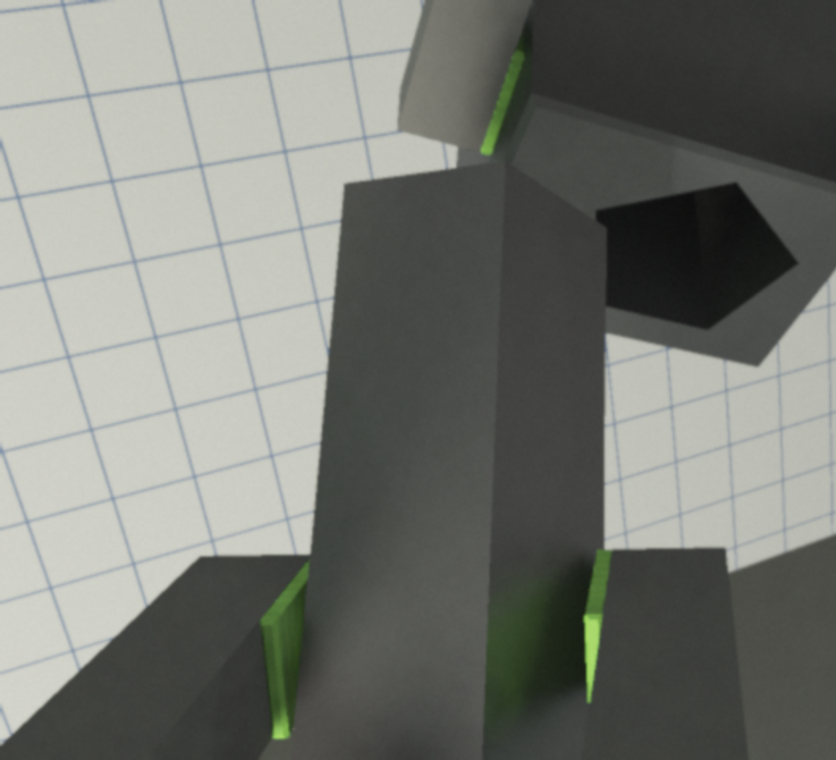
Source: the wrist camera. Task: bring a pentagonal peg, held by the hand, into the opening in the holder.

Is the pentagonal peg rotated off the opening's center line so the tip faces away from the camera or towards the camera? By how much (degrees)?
Towards, 17.4 degrees

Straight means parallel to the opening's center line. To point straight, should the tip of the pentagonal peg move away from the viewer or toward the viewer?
away

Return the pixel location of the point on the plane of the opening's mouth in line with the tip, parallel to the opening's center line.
(478,109)

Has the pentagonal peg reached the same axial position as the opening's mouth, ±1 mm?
No

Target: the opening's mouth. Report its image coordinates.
(686,260)

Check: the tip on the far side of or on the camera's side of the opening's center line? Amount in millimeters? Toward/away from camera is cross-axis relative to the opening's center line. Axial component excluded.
Camera's side, 33 mm

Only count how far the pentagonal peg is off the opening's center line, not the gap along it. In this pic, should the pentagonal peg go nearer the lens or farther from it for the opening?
Farther

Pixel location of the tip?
(470,224)

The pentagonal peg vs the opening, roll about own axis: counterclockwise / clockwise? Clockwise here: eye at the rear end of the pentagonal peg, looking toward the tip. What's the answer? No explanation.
Counterclockwise
